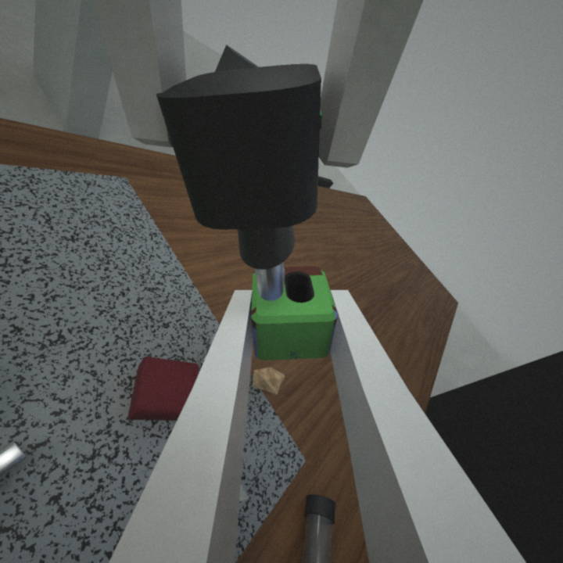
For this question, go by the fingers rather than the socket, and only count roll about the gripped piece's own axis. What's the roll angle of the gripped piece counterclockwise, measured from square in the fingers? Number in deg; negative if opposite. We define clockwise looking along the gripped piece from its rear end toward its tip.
-6
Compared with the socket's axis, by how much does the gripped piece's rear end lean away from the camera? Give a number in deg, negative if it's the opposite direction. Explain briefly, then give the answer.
Tip at [272, 284]
30 mm back along its center line: [258, 170]
If it were straight, that would be at [271, 165]
The difference has a component of 3.7 px towards the camera
At about 1.53 px/mm, that's 3.7 / 1.53 = 2.4 mm
Its rear end leans asin(2.4 / 30) = 5° that way, so its tip points away from the camera
Final answer: -5
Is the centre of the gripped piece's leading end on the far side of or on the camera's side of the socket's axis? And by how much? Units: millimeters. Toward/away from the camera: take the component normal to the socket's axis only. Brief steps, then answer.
Tip at [272, 284], socket at [298, 285]
Gap along the axis ≈ 3.7 mm
Pushed straight in, it lands at [272, 294]
Its miss has a component of 9.6 px towards the camera
Scale that way ≈ 2.26 px/mm
Offset = 9.6 / 2.26 = 4.2 mm
Final answer: camera's side, 4.2 mm
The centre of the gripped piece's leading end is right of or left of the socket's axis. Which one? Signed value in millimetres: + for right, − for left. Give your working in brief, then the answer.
Tip at [272, 284], socket at [298, 285]
Gap along the axis ≈ 3.7 mm
Pushed straight in, it lands at [272, 294]
Its miss has a component of 26.0 px left
Scale that way ≈ 3.52 px/mm
Offset = 26.0 / 3.52 = 7.4 mm
Final answer: -7.4
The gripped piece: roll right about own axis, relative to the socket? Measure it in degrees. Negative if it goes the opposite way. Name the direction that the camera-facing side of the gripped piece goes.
-7
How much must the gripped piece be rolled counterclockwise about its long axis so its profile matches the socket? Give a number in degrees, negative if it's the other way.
7
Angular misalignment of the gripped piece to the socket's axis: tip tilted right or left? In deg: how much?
right, 4°
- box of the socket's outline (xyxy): [286, 272, 312, 301]
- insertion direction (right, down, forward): [0.00, 0.77, 0.63]
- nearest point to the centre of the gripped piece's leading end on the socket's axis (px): [299, 275]
